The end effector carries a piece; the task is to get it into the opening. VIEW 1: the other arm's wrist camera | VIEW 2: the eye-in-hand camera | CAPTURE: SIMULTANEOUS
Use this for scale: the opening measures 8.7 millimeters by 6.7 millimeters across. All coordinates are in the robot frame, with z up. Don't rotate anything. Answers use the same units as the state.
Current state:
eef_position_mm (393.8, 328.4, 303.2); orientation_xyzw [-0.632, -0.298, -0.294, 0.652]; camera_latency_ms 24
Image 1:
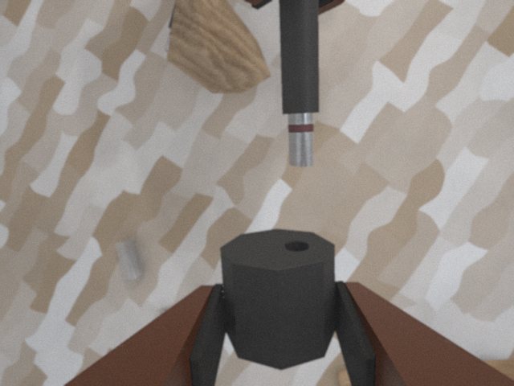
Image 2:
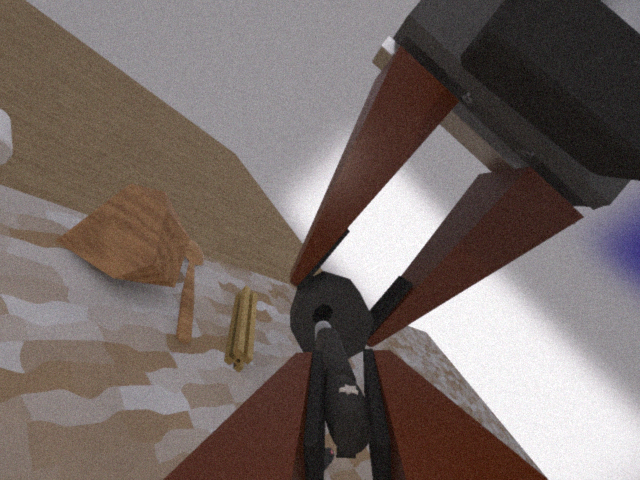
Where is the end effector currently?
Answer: (393.8, 328.4, 303.2)
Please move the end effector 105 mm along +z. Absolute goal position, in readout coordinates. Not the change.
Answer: (393.8, 328.4, 408.2)
